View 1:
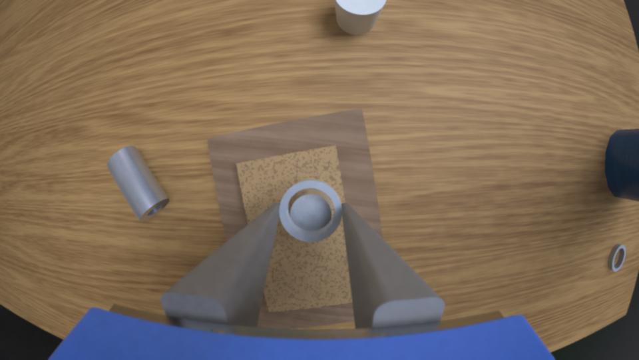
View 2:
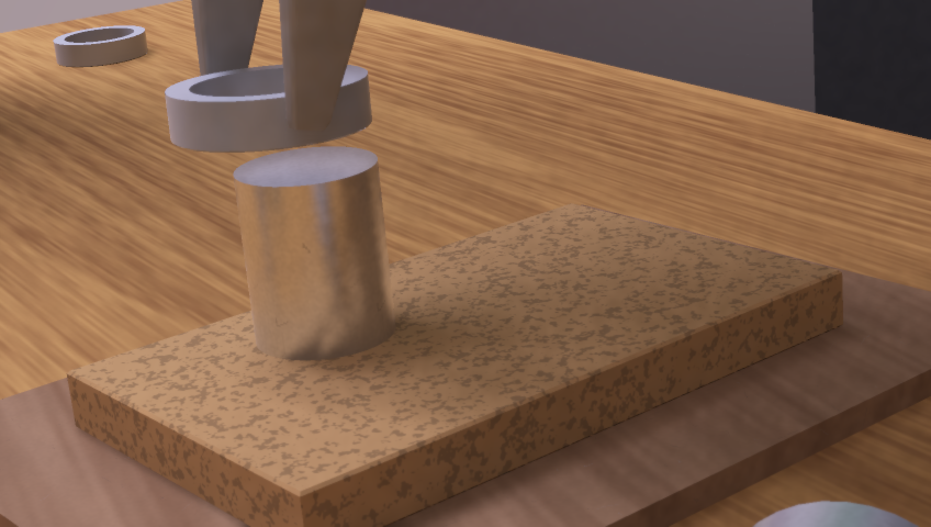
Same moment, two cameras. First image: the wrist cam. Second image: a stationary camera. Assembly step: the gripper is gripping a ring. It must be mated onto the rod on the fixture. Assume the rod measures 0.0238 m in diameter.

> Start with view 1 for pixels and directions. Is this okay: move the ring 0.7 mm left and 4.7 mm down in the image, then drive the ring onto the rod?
Not yet. Tilt the ring's back end 2° left, pivoting on its leading end. Then make that move, and guide it straight on.
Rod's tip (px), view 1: (310, 215)
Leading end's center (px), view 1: (311, 208)
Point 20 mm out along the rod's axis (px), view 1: (308, 222)
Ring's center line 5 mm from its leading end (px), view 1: (310, 210)
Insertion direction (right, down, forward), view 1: [0.04, -0.07, 1.00]
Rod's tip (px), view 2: (305, 165)
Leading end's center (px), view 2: (272, 130)
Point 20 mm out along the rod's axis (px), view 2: (291, 46)
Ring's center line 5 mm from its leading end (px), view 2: (268, 100)
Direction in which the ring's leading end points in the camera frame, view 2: [0.08, 0.96, 0.27]
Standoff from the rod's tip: 6.9 mm
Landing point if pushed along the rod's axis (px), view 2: (277, 171)
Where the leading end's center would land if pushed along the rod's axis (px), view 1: (311, 206)
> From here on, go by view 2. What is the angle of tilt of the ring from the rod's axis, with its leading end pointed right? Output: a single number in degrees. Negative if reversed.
-1
